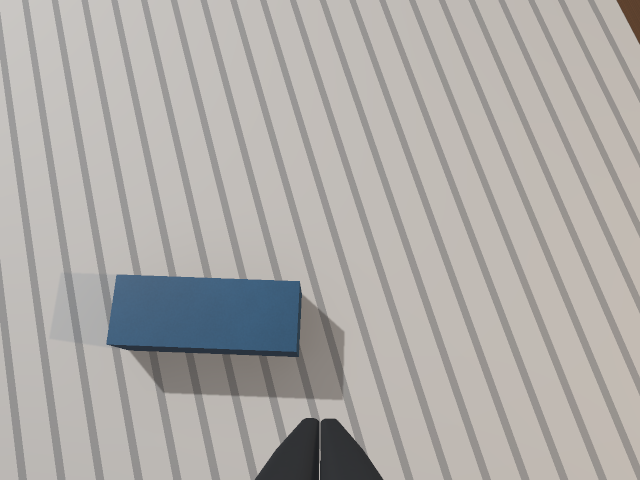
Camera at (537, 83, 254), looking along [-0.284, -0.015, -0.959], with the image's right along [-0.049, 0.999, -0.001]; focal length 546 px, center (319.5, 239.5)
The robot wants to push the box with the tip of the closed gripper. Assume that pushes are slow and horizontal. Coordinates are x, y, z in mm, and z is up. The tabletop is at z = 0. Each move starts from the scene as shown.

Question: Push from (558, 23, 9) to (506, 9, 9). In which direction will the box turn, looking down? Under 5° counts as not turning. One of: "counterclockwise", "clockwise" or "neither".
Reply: clockwise

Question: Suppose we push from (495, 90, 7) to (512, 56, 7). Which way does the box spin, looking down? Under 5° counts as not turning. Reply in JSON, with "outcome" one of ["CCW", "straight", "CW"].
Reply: {"outcome": "CW"}

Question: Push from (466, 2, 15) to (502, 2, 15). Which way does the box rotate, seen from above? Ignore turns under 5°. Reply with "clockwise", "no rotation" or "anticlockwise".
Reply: anticlockwise
